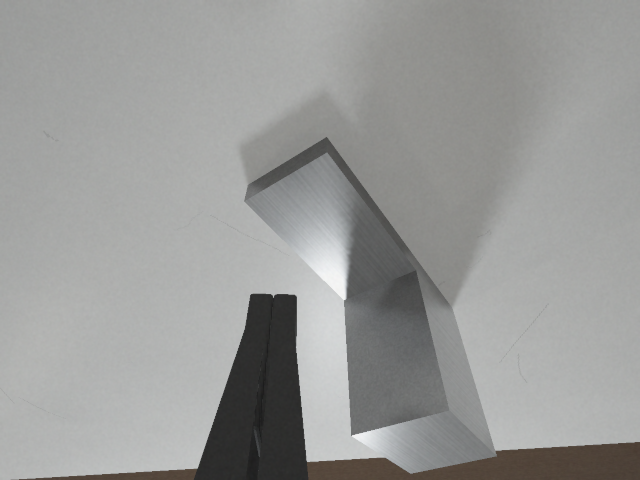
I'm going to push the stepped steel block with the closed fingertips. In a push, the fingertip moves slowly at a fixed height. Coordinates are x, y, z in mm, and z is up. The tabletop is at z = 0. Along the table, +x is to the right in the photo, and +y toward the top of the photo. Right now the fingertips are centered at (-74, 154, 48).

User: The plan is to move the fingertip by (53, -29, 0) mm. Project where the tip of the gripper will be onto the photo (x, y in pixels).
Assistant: (437, 363)

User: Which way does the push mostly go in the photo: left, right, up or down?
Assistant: right

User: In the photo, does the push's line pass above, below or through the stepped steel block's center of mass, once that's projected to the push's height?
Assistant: Above it

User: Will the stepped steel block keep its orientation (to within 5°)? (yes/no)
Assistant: no
